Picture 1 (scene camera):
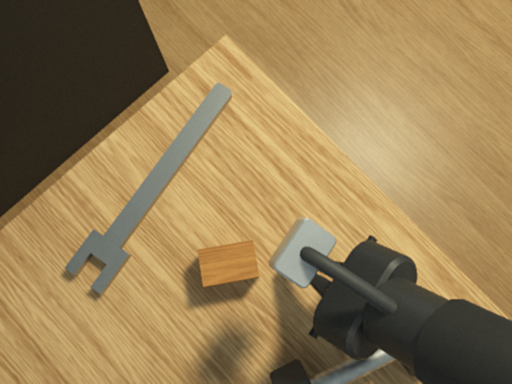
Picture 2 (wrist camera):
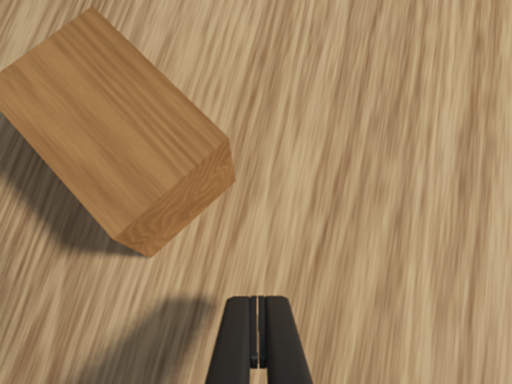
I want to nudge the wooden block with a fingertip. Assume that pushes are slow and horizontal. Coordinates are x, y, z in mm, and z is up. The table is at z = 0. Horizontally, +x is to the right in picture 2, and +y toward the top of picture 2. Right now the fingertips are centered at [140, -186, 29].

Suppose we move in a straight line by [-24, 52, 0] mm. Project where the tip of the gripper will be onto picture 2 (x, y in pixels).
[179, 129]

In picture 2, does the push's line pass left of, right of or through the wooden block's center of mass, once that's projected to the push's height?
Right of it

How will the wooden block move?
It slides, and turns counterclockwise by about 15° (seen from above).
